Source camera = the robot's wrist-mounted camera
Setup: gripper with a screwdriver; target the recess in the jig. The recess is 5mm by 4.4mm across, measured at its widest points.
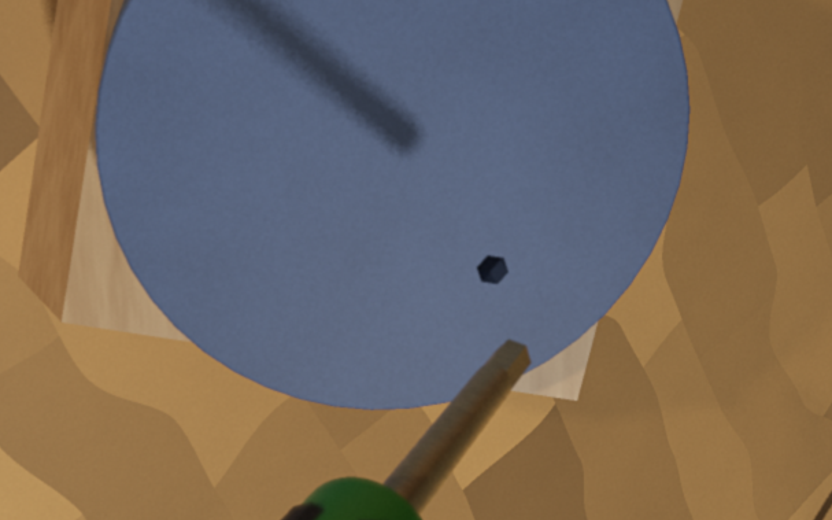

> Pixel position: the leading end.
(514, 355)

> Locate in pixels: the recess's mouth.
(492, 269)

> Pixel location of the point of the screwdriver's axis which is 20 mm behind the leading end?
(469, 412)

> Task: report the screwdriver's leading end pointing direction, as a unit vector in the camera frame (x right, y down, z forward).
[0.47, -0.18, 0.86]

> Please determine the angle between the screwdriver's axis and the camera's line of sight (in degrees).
25

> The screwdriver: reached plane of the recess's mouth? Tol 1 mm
no

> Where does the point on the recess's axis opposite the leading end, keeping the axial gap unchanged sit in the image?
(551, 358)

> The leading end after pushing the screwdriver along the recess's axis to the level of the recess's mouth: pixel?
(461, 267)

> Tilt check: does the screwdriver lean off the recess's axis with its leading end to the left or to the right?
right

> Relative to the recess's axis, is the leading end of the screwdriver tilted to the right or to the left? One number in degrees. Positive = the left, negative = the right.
-29

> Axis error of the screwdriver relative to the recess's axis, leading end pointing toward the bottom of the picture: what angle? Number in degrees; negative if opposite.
+2

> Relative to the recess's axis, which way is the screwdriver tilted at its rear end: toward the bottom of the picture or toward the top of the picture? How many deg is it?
2° up

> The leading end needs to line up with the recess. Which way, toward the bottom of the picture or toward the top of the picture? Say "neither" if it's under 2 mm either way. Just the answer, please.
neither
